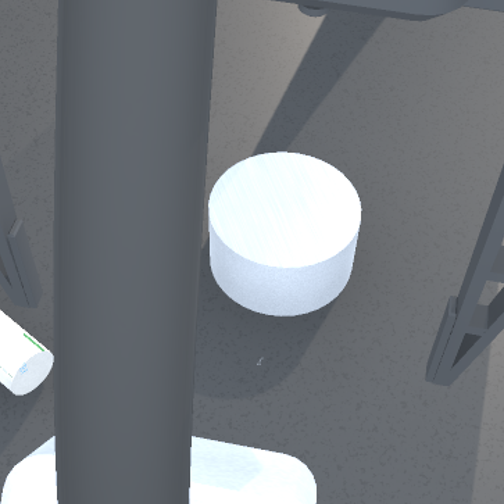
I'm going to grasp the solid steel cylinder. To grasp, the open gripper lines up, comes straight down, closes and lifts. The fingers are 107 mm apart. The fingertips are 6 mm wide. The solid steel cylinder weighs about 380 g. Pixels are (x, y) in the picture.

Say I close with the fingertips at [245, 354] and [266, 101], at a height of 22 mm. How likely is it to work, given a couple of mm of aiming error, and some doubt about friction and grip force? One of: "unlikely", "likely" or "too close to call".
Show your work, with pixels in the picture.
Way in: clear.
The fingers overlap it by 4 mm from their tips.
Width at the pads: 46 mm
Once gripped, the pads press on it about 15° from head-on.
Weight: about 380 g
Center of mass: [283, 232], 9 mm horizontally from the middle of where it's gripped
The pads can hold that.
Answer: likely
